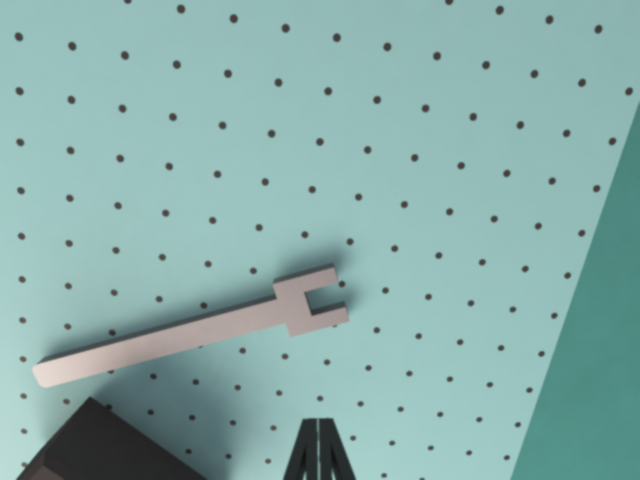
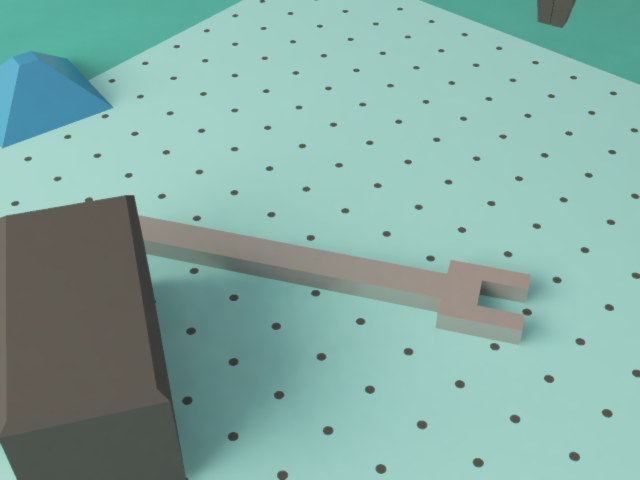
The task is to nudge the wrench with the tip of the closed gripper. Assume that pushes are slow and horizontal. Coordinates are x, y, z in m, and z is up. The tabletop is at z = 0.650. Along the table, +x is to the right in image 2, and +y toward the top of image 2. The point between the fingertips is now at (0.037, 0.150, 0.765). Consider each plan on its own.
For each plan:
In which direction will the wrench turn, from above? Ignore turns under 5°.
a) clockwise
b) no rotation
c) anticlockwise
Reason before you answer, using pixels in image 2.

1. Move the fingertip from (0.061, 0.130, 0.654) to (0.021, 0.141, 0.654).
Center of mass: (336, 272)
Path: (574, 318) to (462, 296)
The line of the push goes through the center of mass.
That leaves almost no lever to turn it.
Answer: b

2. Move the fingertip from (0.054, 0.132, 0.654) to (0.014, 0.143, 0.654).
Center of mass: (336, 272)
Path: (555, 315) to (443, 293)
The line of the push goes through the center of mass.
That leaves almost no lever to turn it.
Answer: b
